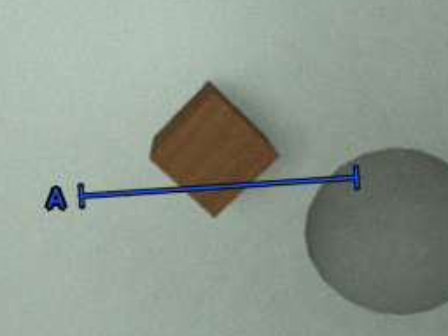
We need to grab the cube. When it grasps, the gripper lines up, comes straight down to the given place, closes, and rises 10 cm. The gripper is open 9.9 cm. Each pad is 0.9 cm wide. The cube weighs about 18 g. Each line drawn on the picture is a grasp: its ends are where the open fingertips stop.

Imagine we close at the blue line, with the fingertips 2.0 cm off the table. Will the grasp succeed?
No
